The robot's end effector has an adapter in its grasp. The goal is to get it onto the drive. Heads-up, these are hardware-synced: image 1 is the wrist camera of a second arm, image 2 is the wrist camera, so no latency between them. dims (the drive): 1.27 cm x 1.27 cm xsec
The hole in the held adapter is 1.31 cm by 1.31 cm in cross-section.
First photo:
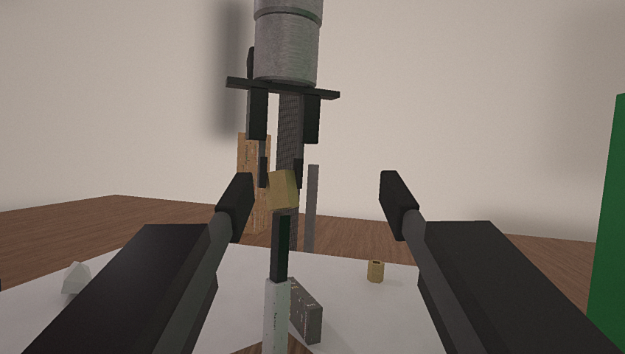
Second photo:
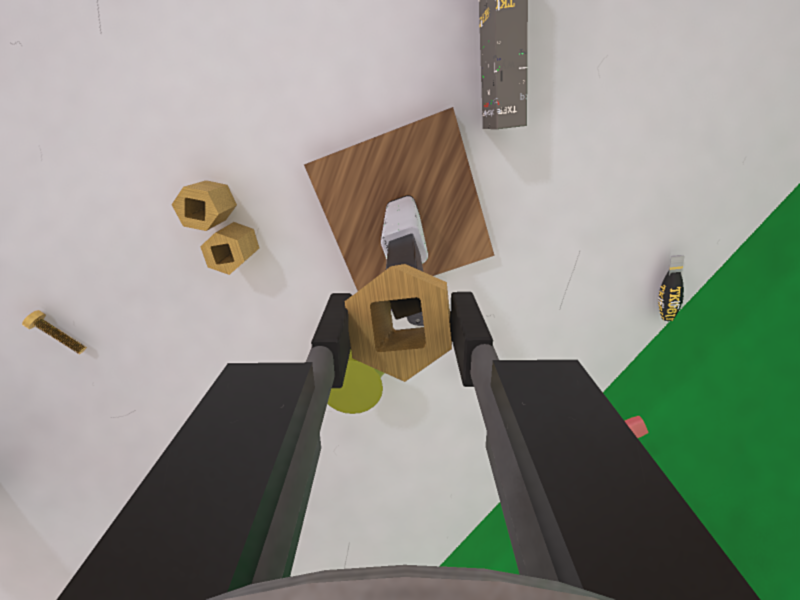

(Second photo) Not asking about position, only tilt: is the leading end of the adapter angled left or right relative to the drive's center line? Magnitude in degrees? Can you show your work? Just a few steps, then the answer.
Leading end at (410, 308)
30 mm back along its center line: (399, 322)
If it were straight, that would be at (413, 354)
The difference has a component of 11.9 px left
At about 3.78 px/mm, that's 11.9 / 3.78 = 3.1 mm
Its rear end leans asin(3.1 / 30) = 6° that way, so its leading end points right
Answer: 6° right

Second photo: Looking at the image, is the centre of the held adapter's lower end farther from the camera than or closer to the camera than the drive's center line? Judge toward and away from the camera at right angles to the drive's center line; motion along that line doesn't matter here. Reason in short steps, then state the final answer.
The second photo: leading end at (410, 308), drive at (406, 299)
The first photo: leading end at (283, 208), drive at (281, 214)
Let g be the gap along the axis, d the offset away from the second photo's camera, and s the offset to the right in the second photo
s ≈ 1.1 mm
In the second photo it looks 3.2 mm out along the axis: 0.38 g + 0.92 d - 0.01 s = 3.2
In the first photo it looks 4.7 mm out along the axis: 0.98 g - 0.2 d + 0.06 s = 4.7
Solving: g = 5.0 mm, d = 1.4 mm
Answer: farther

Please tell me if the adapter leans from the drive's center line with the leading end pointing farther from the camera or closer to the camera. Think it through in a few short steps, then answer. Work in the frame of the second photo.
Leading end at (410, 308)
30 mm back along its center line: (399, 322)
If it were straight, that would be at (413, 354)
The difference has a component of 29.4 px closer to the camera
At about 3.35 px/mm, that's 29.4 / 3.35 = 8.8 mm
Its rear end leans asin(8.8 / 30) = 17° that way, so its leading end points farther from the camera
Answer: farther

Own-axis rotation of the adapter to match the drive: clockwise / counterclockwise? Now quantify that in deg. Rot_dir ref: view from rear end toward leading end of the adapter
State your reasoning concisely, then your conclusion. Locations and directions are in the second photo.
Across its leading end, its midline runs from (372, 312) to (449, 304)
Matched to the drive, that would run from (374, 320) to (447, 296)
So it's rolled about 12° clockwise
Answer: 12° counterclockwise
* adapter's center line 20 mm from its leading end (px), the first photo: (280, 187)
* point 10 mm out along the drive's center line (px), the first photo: (282, 203)
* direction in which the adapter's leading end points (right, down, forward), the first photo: [0.15, 0.98, -0.15]
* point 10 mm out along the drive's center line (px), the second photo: (407, 311)
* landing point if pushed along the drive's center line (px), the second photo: (410, 302)
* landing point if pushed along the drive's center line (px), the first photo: (283, 214)
